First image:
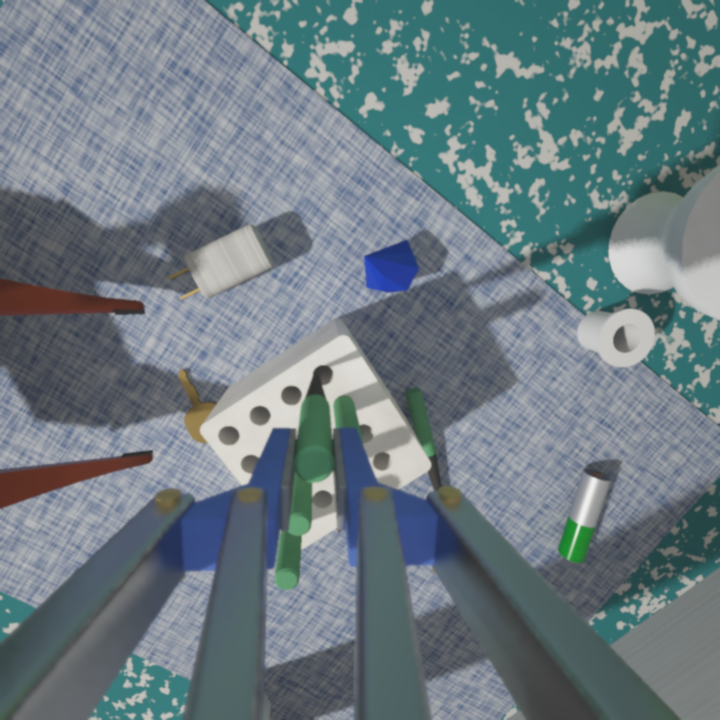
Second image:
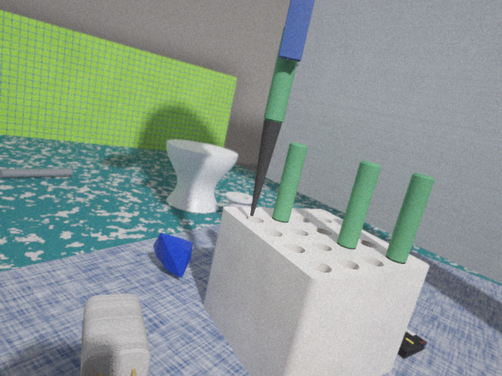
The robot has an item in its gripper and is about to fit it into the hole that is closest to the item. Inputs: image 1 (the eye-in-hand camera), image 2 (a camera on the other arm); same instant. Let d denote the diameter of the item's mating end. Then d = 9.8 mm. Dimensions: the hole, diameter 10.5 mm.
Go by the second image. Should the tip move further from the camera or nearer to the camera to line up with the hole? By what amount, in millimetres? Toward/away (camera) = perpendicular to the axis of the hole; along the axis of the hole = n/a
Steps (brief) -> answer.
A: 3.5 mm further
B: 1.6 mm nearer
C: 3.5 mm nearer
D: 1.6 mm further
The second image: tip at (251, 215), hole at (255, 219)
The first image: tip at (316, 371), hole at (323, 375)
Let g be the gap along the axis, d the offset away from the second image's camera, and s the offset to the right in the second image
s ≈ -2.3 mm
In the second image it looks 1.6 mm out along the axis: 0.95 g + 0.31 d = 1.6
In the first image it looks -3.3 mm across the axis (right is positive): 1.0 d - 0.08 s = -3.3
Solving: g = 2.8 mm, d = -3.5 mm
=> A
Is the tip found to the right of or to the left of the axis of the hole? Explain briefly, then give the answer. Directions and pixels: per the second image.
Tip at (251, 215), hole at (255, 219)
Gap along the axis ≈ 2.9 mm
Pushed straight in, it lands at (250, 220)
Its miss has a component of 4.1 px to the left
Scale that way ≈ 1.75 px/mm
Offset = 4.1 / 1.75 = 2.3 mm
=> Left
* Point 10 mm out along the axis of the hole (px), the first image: (323, 380)
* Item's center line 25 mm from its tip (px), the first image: (315, 386)
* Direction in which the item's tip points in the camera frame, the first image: [-0.09, -0.22, 0.97]
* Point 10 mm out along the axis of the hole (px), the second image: (258, 203)
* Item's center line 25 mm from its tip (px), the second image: (261, 173)
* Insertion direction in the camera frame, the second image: [-0.21, 0.95, 0.22]
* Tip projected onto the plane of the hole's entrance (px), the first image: (316, 370)
